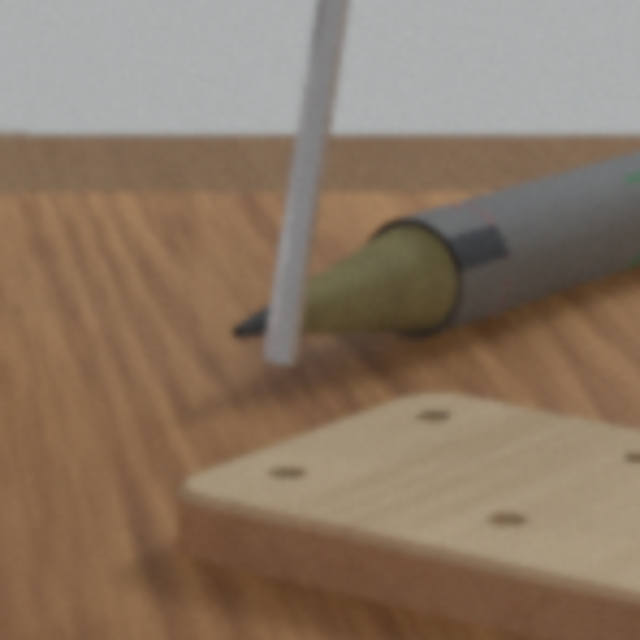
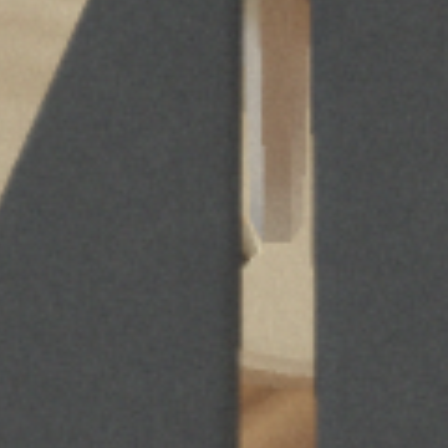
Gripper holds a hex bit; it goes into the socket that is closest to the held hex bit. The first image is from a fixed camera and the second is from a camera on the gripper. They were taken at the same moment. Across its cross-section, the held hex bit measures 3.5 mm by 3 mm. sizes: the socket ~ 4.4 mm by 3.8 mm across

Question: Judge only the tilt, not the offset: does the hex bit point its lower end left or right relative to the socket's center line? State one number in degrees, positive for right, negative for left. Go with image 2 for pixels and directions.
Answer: 12

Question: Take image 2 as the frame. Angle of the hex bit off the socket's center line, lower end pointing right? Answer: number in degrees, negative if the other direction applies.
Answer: 12

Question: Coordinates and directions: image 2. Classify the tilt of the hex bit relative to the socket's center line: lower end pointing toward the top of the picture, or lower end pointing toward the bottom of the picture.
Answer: Down

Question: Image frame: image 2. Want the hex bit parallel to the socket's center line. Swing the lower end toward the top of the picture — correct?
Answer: Yes

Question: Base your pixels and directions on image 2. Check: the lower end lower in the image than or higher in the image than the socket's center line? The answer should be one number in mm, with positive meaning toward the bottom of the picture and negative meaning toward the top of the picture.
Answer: 0.8

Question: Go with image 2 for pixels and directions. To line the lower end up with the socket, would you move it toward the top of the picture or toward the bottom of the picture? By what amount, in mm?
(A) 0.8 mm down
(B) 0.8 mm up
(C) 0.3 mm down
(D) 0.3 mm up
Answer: B

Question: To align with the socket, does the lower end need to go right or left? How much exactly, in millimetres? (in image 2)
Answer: Left, 1.0 mm

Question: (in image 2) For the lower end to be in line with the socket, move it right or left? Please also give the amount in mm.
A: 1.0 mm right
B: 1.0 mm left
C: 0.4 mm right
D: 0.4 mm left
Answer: B
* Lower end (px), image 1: (279, 363)
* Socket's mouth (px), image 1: (287, 472)
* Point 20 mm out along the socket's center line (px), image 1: (291, 289)
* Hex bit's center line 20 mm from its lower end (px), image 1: (307, 176)
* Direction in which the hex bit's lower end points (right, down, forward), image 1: [-0.15, 0.99, 0.00]
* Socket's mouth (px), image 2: (228, 244)
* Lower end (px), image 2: (277, 221)
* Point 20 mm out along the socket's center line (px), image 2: (286, 185)
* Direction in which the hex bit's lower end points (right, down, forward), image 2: [0.01, 0.31, 0.95]
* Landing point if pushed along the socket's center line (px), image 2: (242, 255)
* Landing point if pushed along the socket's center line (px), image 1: (276, 473)
